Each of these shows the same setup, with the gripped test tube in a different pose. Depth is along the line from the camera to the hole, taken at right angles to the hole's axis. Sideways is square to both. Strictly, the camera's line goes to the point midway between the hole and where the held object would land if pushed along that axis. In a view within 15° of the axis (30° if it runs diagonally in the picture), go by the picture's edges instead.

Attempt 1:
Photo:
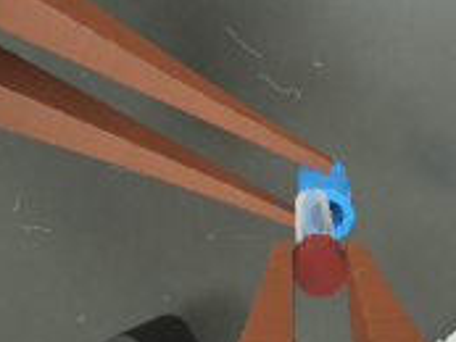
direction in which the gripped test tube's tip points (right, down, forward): [-0.02, -0.31, 0.95]

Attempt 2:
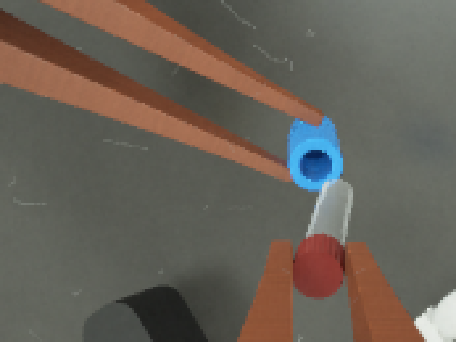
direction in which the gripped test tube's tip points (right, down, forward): [0.13, -0.38, 0.92]

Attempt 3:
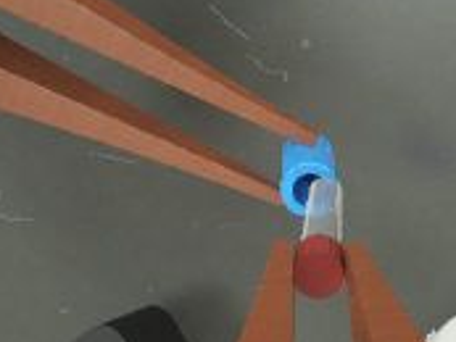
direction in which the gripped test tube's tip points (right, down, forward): [0.06, -0.39, 0.92]

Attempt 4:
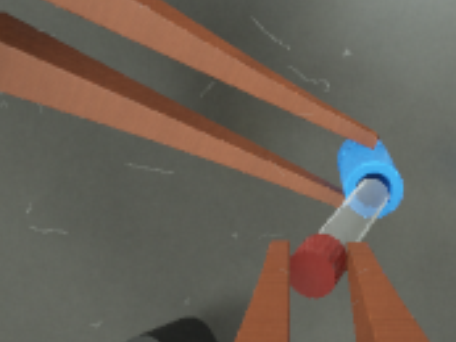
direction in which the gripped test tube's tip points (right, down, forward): [0.34, -0.37, 0.86]

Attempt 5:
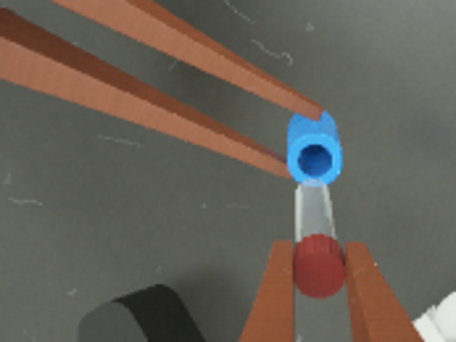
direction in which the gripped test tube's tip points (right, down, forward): [-0.01, -0.38, 0.93]

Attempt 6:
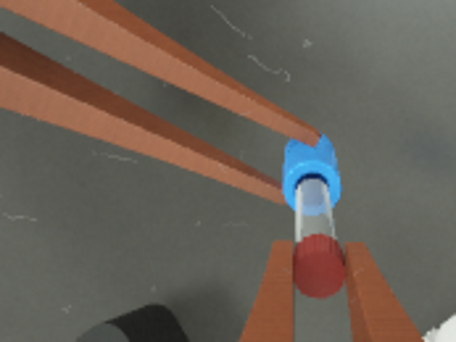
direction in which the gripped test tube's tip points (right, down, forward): [-0.01, -0.38, 0.93]

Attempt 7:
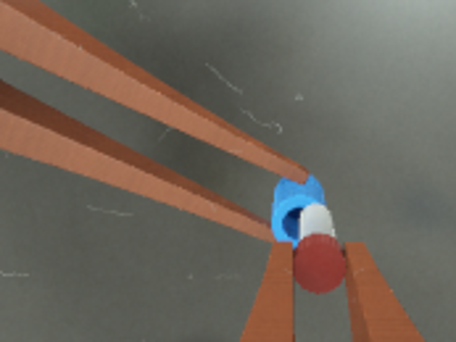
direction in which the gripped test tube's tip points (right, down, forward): [0.01, -0.21, 0.98]

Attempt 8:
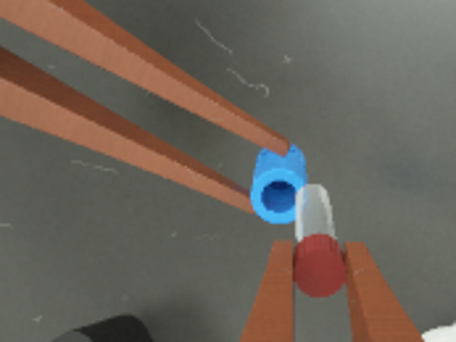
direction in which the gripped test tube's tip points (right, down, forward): [-0.01, -0.34, 0.94]
